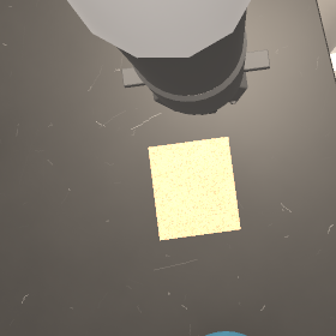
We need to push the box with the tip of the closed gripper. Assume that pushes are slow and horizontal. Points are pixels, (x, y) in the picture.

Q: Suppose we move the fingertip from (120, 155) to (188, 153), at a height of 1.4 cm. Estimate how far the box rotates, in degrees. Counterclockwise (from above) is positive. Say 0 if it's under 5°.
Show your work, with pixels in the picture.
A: In the picture, it goes mostly right.
The center of mass is at (198, 186).
The push's line passes above the center of mass.
Pushing right, above the center of mass, turns it clockwise.
Answer: -43
